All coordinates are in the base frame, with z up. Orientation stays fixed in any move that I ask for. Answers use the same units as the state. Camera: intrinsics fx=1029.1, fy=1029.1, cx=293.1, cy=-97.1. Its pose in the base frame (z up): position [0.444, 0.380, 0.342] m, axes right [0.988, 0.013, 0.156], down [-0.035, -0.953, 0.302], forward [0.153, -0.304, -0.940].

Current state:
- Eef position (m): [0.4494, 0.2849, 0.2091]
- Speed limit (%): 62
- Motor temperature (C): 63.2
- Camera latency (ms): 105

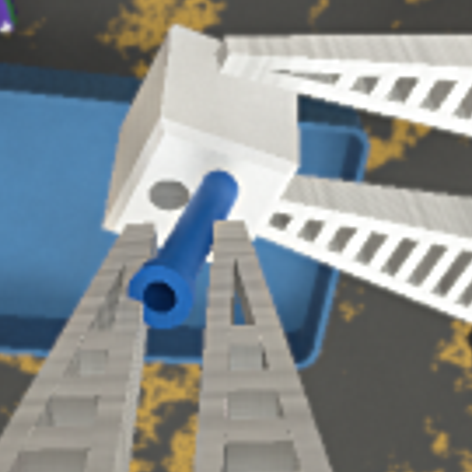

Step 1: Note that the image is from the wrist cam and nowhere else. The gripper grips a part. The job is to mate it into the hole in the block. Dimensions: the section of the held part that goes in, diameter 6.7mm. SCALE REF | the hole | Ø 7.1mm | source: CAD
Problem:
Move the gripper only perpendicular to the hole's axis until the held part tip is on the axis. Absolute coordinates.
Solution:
[0.4408, 0.2812, 0.2073]

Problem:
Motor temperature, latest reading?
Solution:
63.2 C
